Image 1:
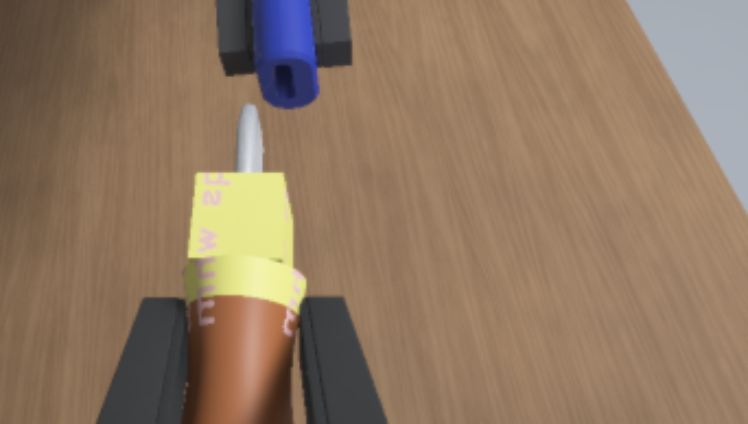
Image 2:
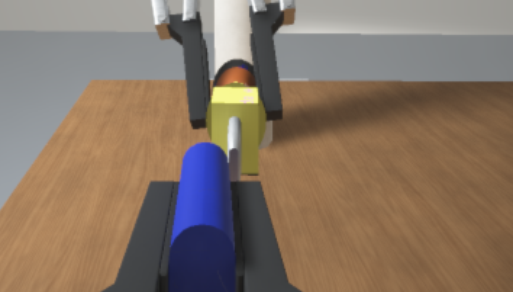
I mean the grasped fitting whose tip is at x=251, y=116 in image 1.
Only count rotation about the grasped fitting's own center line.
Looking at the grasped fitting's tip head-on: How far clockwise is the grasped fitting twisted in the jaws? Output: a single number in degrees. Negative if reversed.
6
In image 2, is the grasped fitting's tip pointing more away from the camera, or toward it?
Toward
